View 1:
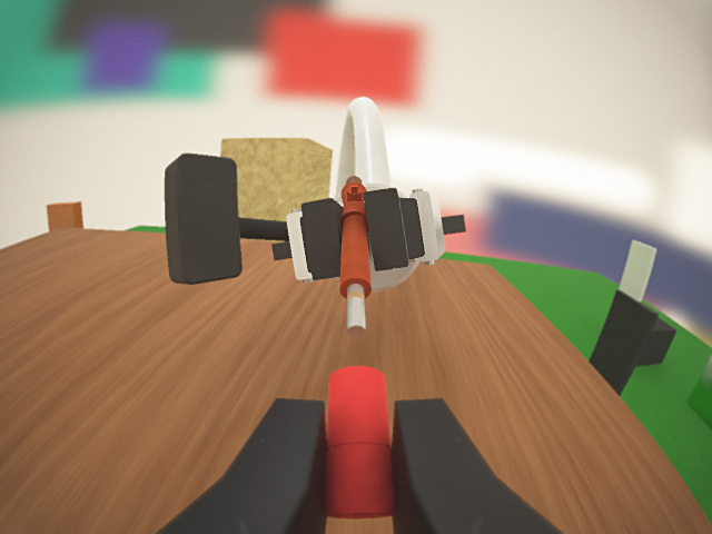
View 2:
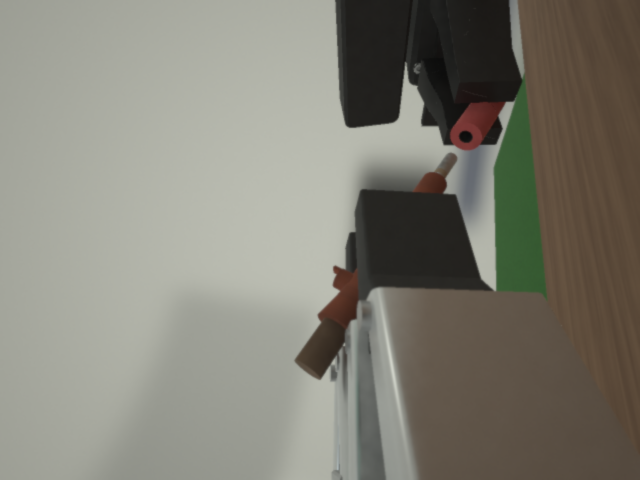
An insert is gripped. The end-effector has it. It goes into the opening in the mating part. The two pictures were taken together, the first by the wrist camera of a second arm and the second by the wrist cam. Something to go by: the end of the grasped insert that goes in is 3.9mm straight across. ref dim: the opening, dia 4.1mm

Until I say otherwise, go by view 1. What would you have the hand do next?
It's lined up and straight, so guide it straight in.
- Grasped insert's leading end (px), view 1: [356, 331]
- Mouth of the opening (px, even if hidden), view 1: [357, 380]
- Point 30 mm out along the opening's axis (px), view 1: [355, 273]
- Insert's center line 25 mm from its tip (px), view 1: [355, 257]
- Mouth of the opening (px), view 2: [465, 136]
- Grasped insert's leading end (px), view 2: [451, 157]
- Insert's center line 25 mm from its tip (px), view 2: [415, 211]
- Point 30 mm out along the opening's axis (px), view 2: [425, 195]
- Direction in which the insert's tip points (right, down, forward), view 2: [0.56, -0.70, 0.45]
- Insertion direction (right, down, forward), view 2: [0.56, -0.70, 0.45]
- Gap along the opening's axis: 0.012 m
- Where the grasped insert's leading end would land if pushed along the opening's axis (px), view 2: [465, 136]
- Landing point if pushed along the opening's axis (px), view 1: [357, 380]

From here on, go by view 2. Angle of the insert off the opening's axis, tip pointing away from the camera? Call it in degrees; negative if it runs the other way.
0.0
